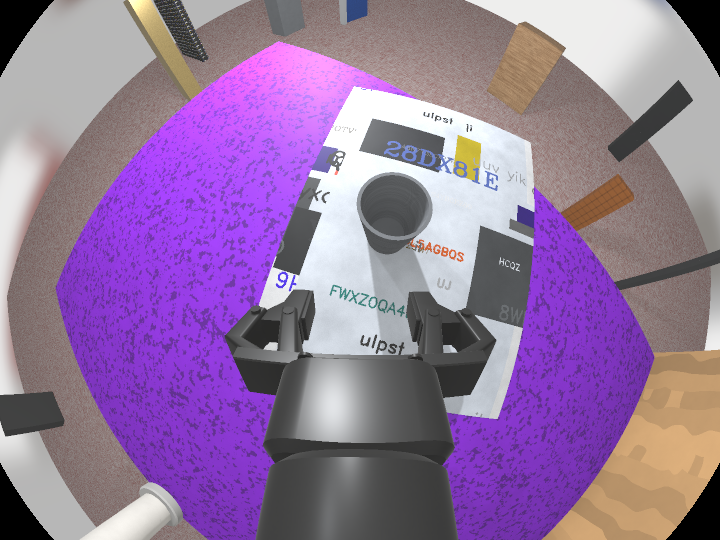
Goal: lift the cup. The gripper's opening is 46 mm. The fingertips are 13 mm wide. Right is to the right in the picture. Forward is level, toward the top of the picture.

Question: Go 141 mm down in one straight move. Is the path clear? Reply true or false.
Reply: true
